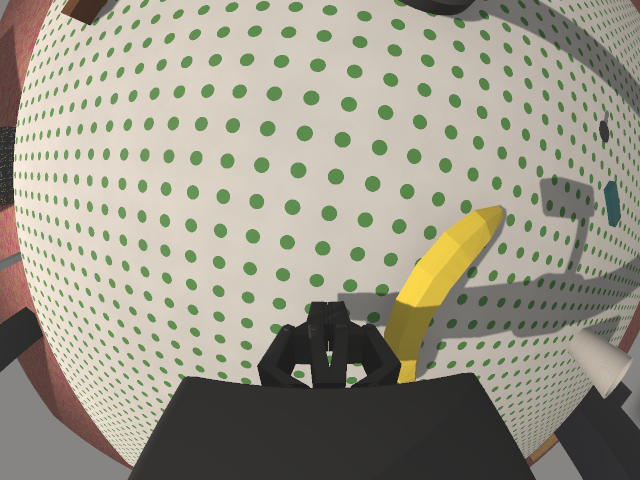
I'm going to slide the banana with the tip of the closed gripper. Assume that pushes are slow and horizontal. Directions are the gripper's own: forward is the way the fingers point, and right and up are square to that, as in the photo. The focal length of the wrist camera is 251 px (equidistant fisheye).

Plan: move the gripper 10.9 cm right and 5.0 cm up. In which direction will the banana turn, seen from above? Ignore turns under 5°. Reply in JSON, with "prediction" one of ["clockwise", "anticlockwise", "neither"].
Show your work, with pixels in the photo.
The push goes from (327, 315) to (480, 244).
In the photo, it goes mostly right.
The center of mass is at (427, 306).
The push's line passes above the center of mass.
Pushing right, above the center of mass, turns it clockwise.
Answer: {"prediction": "clockwise"}
